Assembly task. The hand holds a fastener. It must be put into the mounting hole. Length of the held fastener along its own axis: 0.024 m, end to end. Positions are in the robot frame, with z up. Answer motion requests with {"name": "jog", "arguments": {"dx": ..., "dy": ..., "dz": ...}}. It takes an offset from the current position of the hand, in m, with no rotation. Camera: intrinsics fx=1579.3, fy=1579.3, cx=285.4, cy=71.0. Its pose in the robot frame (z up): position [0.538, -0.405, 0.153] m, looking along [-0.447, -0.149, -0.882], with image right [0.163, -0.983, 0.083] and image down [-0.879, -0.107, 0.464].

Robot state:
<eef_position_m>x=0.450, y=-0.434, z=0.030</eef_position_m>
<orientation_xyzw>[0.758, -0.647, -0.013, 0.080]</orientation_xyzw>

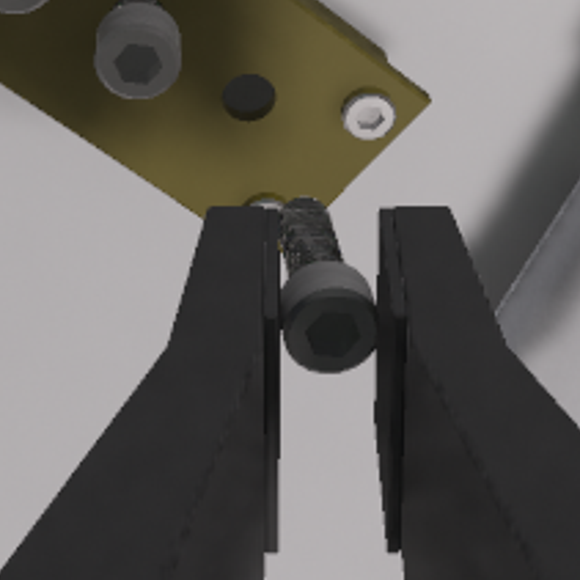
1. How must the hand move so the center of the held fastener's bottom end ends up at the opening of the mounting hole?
{"name": "jog", "arguments": {"dx": 0.003, "dy": 0.005, "dz": -0.022}}
